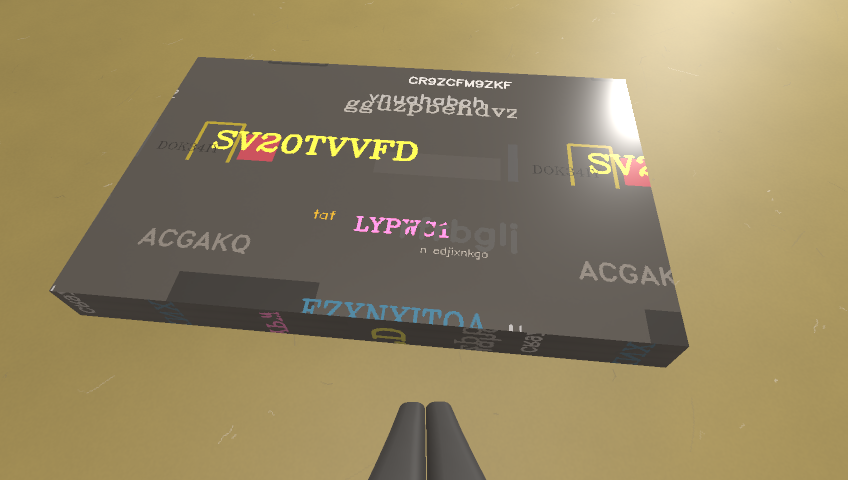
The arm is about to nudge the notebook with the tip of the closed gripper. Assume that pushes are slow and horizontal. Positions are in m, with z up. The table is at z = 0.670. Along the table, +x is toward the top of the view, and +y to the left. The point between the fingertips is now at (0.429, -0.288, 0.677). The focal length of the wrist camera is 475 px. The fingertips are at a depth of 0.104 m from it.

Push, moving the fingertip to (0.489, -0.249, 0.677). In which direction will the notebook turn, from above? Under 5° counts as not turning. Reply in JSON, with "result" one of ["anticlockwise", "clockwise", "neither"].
{"result": "clockwise"}
